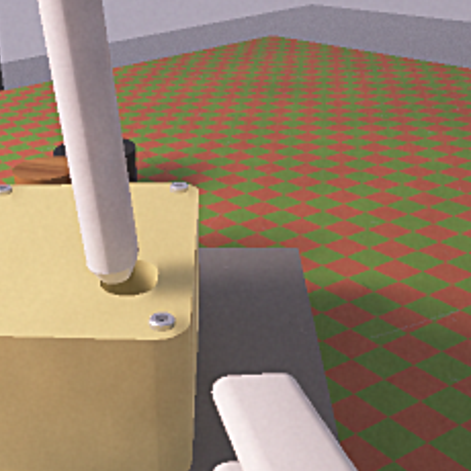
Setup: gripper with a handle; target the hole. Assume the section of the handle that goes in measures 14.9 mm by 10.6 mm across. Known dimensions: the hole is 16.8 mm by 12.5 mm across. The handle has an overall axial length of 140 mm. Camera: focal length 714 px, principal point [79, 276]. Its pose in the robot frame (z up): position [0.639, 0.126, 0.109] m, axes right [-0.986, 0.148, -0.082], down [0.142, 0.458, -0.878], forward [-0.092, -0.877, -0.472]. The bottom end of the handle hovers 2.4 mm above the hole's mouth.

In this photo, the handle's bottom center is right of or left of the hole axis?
left
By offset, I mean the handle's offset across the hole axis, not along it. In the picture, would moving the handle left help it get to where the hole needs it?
No
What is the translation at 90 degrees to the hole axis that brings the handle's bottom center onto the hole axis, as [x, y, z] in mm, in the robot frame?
[-3.3, -1.9, 0.0]
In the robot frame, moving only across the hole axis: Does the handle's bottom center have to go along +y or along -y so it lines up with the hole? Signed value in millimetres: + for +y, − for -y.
-2
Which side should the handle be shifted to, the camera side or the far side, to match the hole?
The far side, 2 mm.
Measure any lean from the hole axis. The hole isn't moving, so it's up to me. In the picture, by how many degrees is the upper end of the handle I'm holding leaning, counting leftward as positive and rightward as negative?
5.1°
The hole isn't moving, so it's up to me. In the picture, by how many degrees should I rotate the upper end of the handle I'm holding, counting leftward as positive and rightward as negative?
-5.1°
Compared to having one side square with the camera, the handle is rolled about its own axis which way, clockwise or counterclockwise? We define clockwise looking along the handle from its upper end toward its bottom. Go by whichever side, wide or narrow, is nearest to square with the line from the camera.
clockwise
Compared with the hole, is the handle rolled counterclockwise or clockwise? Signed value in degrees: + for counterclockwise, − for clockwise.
-1.1
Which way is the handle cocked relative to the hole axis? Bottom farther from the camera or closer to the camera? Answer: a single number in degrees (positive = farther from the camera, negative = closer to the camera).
-0.6
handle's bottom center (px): [116, 273]
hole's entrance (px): [129, 277]
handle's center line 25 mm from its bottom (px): [98, 165]
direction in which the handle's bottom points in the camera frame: [0.17, 0.87, 0.46]
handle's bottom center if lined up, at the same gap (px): [129, 267]
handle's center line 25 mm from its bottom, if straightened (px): [109, 165]
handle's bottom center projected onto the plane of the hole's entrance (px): [116, 283]
